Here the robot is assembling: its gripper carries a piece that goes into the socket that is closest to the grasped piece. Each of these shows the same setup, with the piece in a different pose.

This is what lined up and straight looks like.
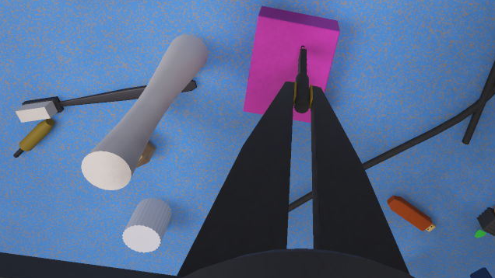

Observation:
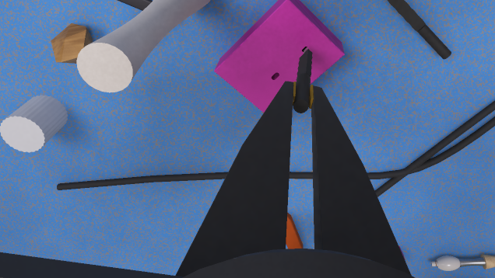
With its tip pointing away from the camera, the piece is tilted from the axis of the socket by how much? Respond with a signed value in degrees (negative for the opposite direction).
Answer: 0.3
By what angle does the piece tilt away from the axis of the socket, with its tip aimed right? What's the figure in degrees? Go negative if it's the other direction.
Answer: 2.2
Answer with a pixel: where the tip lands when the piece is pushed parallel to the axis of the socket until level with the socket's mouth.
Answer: [306, 48]

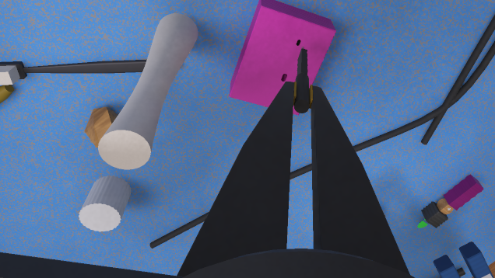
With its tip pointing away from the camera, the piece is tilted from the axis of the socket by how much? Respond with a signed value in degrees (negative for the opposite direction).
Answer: 3.9
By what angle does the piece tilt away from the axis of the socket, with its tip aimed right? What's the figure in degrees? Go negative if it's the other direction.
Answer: 5.7
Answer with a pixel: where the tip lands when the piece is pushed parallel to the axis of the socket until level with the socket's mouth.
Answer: [300, 42]

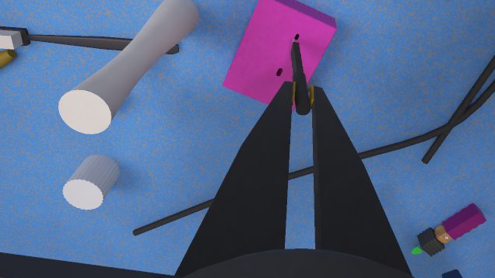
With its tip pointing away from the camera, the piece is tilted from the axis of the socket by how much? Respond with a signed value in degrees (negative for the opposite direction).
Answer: -4.9
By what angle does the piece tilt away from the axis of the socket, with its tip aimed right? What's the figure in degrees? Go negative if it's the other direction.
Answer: -5.3
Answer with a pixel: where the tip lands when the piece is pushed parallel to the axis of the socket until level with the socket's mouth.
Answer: [293, 38]

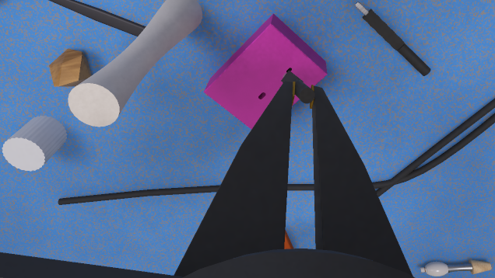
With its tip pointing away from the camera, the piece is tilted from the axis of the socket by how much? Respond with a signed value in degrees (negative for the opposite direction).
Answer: 18.7
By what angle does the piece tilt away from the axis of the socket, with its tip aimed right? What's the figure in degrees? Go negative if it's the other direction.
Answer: -9.0
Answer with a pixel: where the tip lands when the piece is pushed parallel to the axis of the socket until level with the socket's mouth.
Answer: [285, 67]

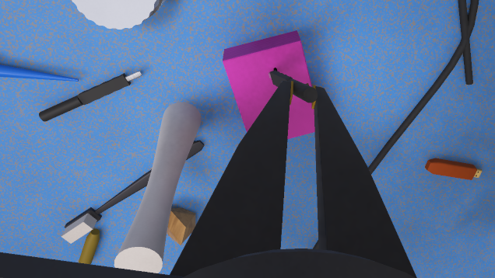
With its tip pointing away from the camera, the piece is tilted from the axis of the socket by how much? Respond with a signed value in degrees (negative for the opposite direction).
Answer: 13.8
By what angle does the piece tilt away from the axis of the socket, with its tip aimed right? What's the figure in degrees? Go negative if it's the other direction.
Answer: -14.1
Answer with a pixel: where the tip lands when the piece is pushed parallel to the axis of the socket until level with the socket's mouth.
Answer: [269, 71]

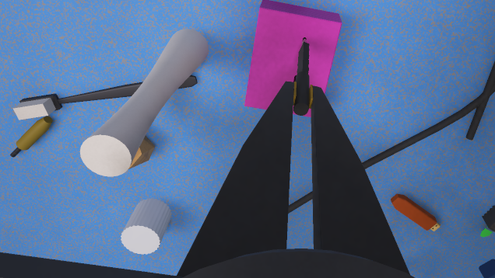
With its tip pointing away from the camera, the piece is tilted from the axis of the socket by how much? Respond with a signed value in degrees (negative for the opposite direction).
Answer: -7.2
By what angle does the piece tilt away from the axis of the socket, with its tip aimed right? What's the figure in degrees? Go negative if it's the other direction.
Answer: 1.5
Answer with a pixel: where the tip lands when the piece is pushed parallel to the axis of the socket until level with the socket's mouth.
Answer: [304, 40]

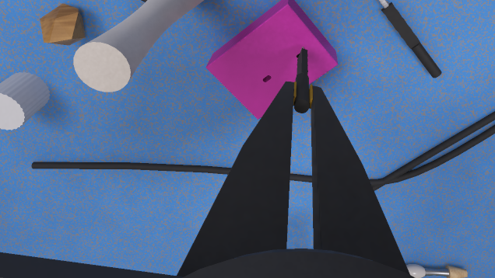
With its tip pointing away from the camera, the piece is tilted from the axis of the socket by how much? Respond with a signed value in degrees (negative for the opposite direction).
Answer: 1.6
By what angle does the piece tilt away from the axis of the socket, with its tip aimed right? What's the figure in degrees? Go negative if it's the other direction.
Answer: -0.2
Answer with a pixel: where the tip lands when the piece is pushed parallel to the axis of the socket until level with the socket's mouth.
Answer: [302, 48]
